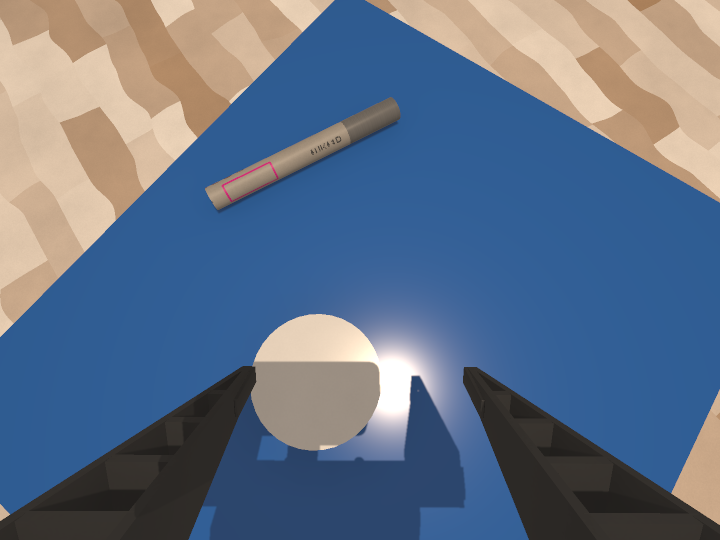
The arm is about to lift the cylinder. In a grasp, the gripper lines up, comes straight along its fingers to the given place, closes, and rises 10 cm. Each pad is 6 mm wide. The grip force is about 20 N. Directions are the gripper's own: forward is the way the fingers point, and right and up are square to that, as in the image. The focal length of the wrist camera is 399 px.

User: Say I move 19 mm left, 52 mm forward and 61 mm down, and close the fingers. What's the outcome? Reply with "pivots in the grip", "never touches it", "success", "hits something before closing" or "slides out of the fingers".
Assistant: slides out of the fingers

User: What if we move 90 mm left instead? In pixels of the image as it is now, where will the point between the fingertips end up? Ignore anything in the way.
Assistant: [110, 373]

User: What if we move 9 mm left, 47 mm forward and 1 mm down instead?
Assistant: [340, 329]

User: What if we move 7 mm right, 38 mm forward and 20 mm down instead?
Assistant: [374, 373]

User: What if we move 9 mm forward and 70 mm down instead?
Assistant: [359, 514]

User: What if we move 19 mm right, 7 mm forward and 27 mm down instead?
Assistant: [408, 427]

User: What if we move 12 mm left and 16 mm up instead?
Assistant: [324, 332]

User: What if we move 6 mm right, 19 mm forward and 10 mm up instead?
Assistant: [375, 329]

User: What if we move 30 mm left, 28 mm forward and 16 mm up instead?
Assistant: [289, 307]
